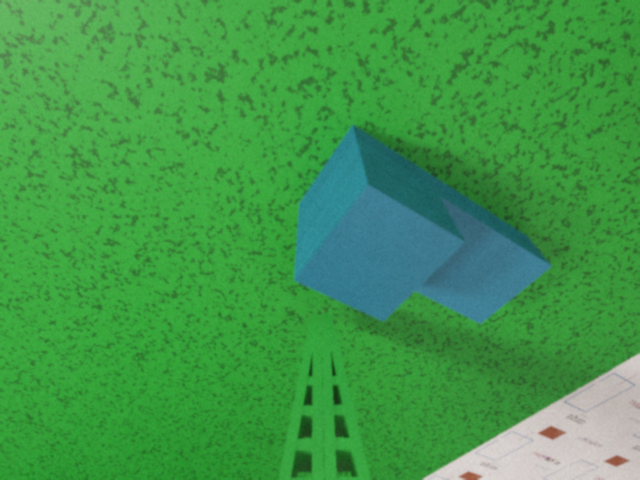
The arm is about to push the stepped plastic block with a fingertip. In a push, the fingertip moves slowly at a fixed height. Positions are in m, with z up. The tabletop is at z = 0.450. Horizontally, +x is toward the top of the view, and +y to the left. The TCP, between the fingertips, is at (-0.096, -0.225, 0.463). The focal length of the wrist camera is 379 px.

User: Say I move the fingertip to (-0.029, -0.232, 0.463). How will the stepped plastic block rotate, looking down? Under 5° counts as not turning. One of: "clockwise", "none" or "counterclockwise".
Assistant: clockwise

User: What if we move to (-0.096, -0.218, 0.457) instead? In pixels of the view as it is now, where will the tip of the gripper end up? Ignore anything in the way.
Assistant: (302, 313)
